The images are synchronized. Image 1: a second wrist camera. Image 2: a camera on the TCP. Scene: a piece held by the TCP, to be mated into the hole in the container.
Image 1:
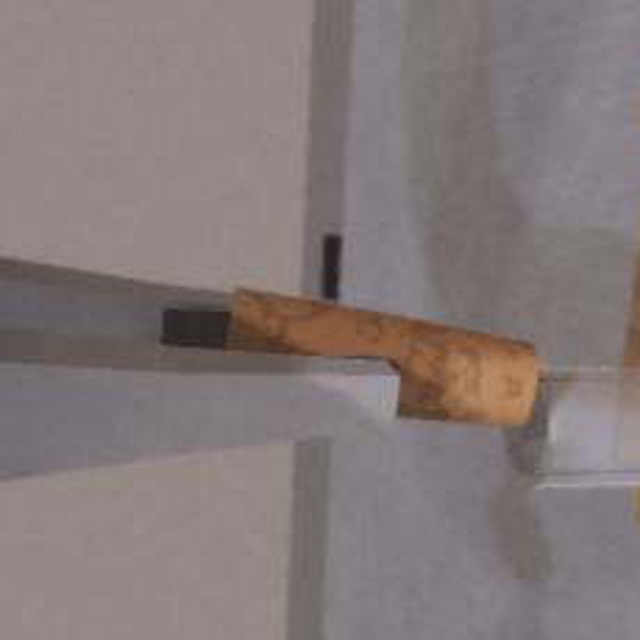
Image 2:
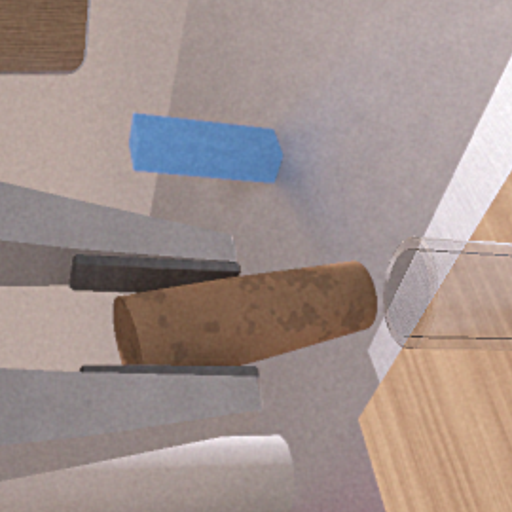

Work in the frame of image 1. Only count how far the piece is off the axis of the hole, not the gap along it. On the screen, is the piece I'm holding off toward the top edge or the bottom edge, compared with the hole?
top

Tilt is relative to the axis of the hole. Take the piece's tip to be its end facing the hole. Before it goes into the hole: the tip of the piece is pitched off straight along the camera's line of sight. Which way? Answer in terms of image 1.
Toward the lens

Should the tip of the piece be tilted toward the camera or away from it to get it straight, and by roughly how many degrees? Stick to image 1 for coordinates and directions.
Away from the camera, 11°

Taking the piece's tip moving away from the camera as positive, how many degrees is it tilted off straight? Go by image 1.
-11°

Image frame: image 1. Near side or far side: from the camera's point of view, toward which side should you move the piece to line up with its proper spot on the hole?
Far side

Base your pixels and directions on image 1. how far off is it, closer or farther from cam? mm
closer, 7.1 mm

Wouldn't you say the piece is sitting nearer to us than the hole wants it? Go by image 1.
Yes

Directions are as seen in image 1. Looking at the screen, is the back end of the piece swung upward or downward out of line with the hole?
upward

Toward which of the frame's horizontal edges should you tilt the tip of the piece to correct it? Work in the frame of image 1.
Toward the top edge

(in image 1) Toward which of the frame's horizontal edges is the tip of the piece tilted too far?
Toward the bottom edge
